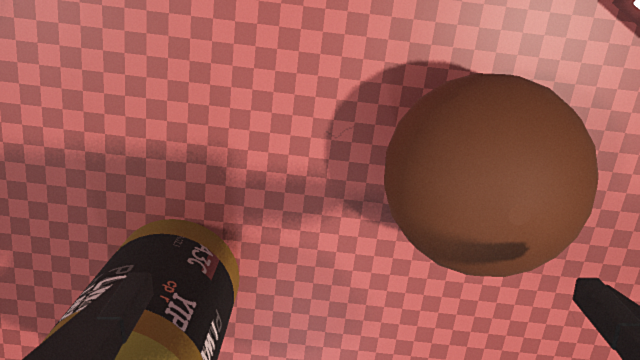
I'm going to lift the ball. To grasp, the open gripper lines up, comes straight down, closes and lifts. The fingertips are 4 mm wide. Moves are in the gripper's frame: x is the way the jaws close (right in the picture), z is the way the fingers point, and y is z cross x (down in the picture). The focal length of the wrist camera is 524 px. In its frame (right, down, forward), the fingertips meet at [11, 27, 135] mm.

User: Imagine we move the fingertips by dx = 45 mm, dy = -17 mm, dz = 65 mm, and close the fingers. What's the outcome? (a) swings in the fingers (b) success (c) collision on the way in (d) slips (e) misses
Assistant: b

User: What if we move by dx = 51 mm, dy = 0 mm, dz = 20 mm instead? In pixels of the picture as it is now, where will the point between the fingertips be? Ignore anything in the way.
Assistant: [531, 252]

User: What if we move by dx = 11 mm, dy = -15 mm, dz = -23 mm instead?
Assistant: [424, 283]
